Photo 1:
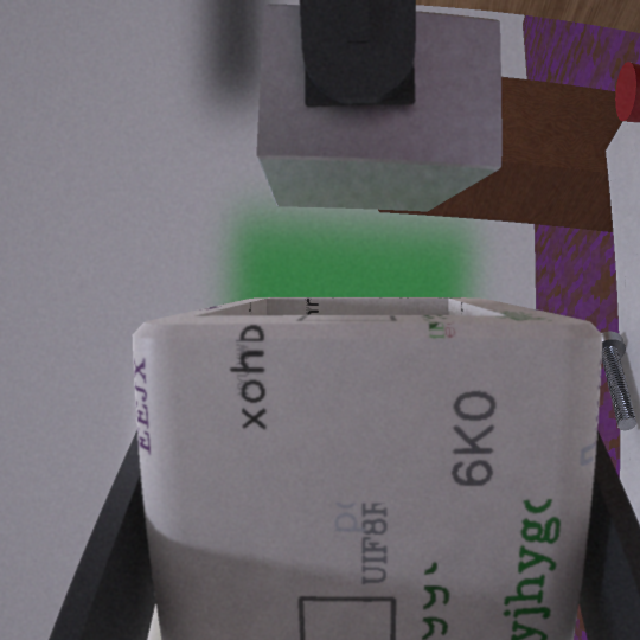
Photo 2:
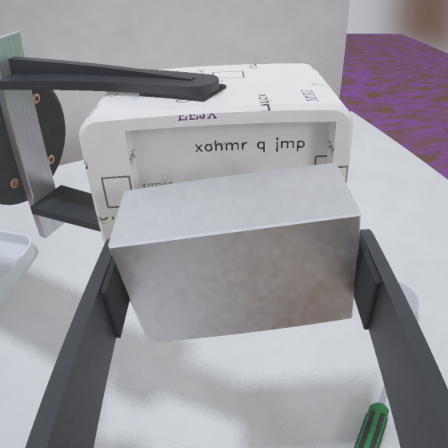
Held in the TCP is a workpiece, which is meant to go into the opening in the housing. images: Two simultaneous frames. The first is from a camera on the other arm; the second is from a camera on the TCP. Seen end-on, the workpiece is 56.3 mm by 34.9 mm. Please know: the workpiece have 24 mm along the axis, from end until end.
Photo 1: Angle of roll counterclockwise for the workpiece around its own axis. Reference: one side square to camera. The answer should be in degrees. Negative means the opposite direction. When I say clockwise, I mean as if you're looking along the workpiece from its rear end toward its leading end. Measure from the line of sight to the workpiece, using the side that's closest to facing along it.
5
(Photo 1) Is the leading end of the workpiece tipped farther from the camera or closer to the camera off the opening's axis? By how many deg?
closer, 1 degree
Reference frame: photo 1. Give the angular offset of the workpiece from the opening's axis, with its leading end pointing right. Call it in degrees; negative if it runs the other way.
-1
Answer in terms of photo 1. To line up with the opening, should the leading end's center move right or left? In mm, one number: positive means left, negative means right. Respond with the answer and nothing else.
2
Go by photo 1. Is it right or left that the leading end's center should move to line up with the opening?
left
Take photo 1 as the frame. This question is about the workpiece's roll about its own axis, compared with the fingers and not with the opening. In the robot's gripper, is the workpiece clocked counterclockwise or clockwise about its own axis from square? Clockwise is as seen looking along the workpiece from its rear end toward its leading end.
counterclockwise
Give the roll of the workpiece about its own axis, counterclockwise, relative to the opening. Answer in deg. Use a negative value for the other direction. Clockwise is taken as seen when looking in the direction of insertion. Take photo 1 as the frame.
5
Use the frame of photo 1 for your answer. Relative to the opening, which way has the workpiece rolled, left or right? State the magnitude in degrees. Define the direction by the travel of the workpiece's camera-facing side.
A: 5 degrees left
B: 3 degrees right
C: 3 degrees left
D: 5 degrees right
D
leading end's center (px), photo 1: [363, 190]
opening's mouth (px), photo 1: [354, 304]
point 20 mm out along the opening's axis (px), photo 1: [354, 195]
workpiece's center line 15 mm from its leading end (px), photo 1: [366, 112]
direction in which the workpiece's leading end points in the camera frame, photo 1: [-0.03, 0.99, 0.11]
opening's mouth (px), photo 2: [233, 186]
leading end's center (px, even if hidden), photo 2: [237, 228]
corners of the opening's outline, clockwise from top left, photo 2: [124, 131], [336, 121], [325, 235], [144, 243]
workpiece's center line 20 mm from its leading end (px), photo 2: [241, 276]
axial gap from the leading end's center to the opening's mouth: 21 mm
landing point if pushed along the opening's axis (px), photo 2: [234, 190]
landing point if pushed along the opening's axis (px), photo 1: [363, 304]
